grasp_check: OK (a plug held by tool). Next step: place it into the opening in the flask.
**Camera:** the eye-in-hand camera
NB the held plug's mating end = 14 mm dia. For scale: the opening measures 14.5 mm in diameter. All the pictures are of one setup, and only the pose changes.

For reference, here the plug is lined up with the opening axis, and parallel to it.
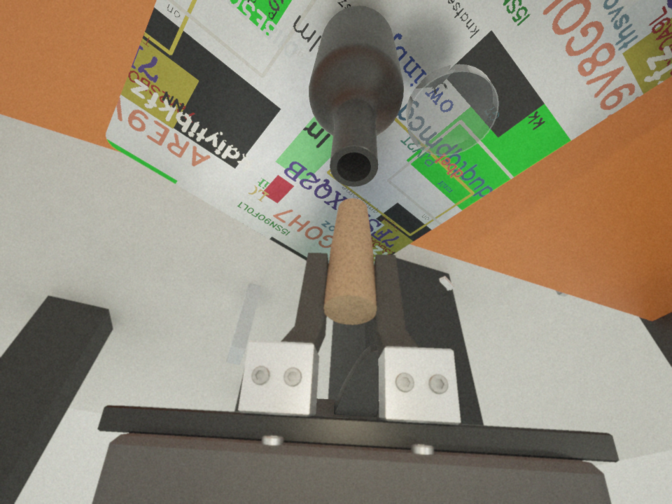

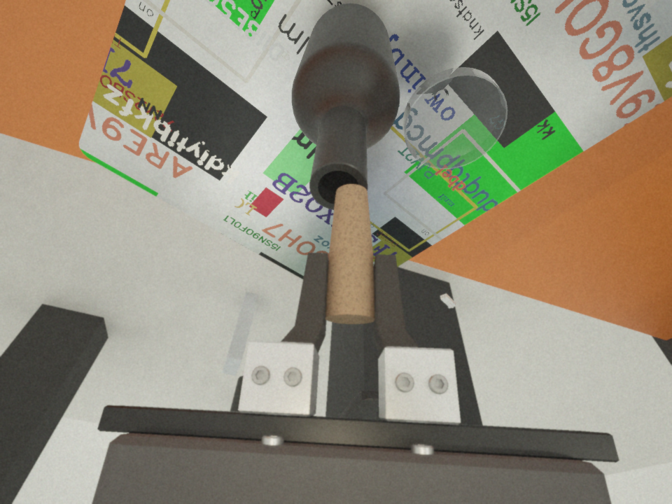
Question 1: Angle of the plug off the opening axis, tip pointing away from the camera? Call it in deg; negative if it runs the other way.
-21.8
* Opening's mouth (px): (338, 188)

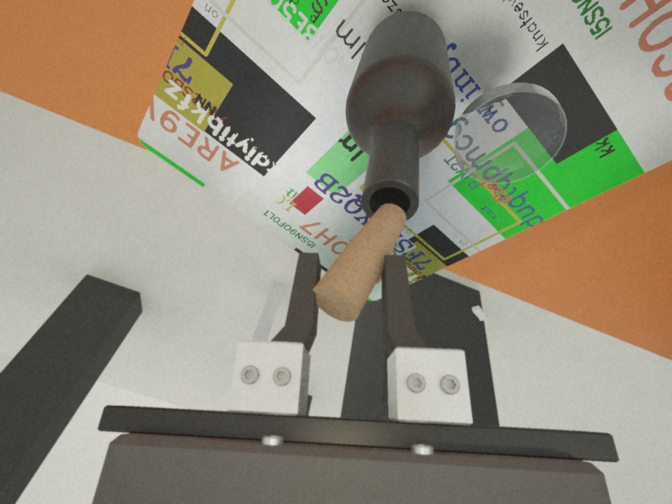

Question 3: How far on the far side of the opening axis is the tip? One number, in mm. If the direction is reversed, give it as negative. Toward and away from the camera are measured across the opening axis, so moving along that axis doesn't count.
4.1

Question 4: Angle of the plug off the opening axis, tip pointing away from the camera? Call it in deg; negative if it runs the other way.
1.4
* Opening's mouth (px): (389, 203)

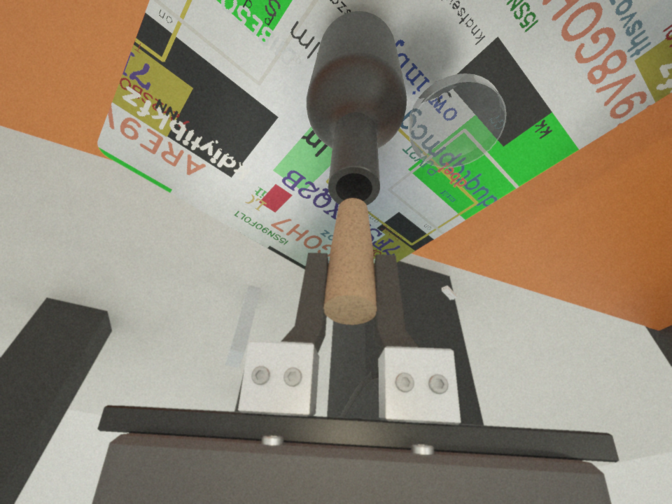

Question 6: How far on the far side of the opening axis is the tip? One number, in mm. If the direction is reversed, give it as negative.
0.0

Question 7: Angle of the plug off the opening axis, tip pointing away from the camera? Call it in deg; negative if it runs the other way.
0.0
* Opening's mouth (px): (353, 188)

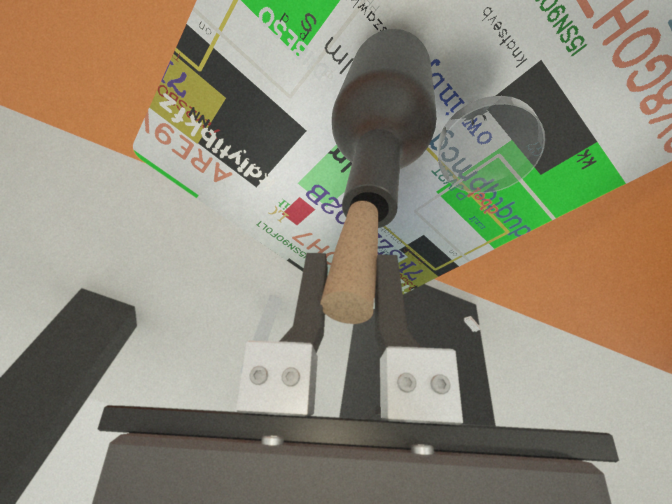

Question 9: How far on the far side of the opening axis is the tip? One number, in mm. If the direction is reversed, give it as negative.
1.4

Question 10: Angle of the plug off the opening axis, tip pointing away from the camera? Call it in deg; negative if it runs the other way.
0.0
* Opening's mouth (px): (369, 208)

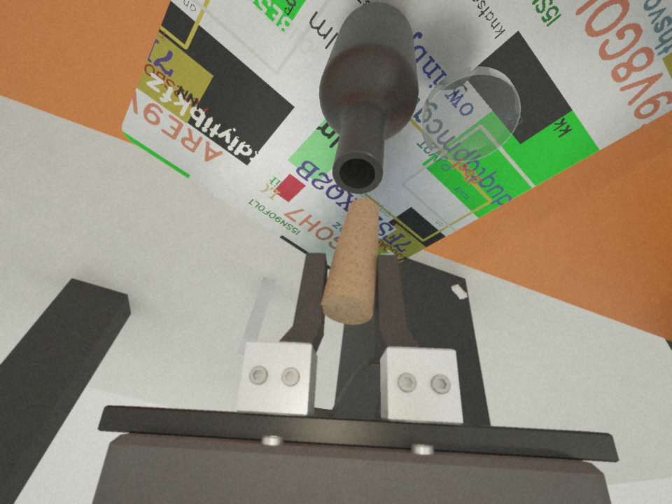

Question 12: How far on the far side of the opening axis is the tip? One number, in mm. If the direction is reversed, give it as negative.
1.6

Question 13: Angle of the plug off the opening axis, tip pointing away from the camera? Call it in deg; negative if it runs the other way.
-0.4
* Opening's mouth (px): (357, 174)

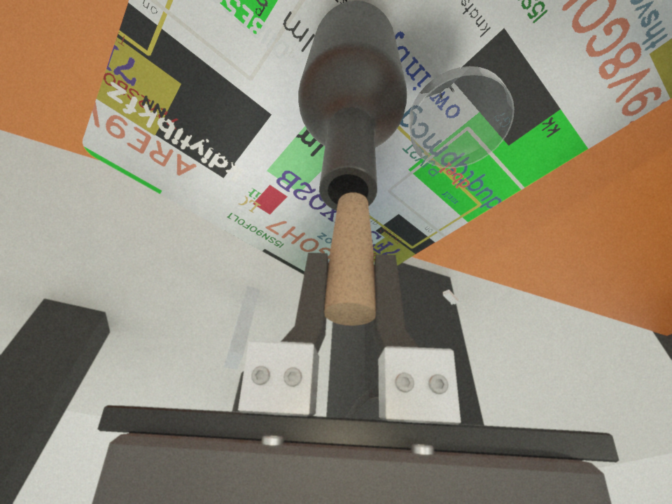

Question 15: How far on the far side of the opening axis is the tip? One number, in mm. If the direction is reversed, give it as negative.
4.7

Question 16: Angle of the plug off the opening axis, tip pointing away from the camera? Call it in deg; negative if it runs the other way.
-7.1
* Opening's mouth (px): (348, 191)

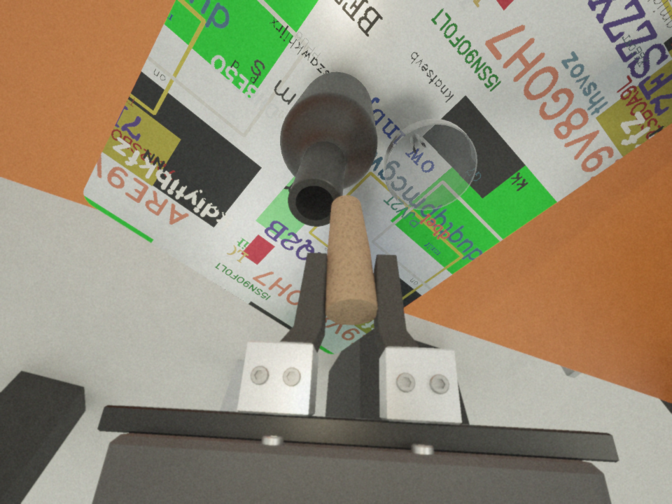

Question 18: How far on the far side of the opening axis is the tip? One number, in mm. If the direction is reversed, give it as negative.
-2.4

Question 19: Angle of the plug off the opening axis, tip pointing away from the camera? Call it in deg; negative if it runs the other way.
-15.6
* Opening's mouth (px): (314, 203)
